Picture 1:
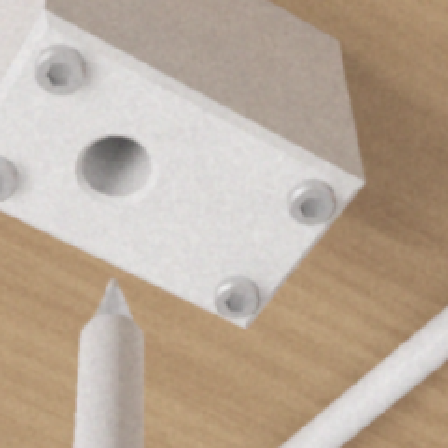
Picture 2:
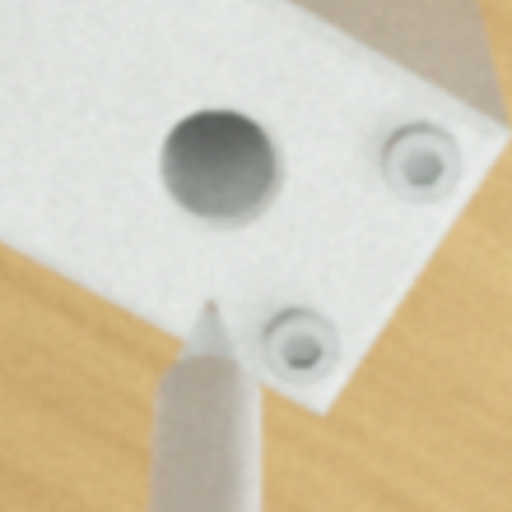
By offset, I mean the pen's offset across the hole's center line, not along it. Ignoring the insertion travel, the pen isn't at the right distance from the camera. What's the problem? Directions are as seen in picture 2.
It's too far from the camera.

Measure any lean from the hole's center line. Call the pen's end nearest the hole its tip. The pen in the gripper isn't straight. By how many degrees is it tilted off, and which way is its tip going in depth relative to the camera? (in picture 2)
7°, tip toward the camera
